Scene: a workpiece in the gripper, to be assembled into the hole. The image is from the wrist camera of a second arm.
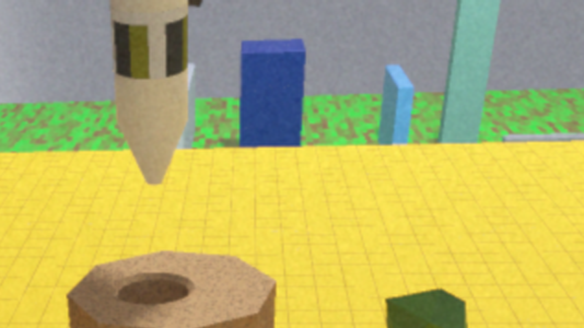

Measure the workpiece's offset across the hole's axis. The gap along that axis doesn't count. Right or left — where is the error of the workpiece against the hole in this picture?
Right

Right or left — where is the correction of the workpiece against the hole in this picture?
Left

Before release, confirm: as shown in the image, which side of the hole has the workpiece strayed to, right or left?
Right

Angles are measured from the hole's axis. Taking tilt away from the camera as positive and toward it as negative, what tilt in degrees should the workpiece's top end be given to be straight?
+7°

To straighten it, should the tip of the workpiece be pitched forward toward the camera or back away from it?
The tip should be pitched forward toward the camera.
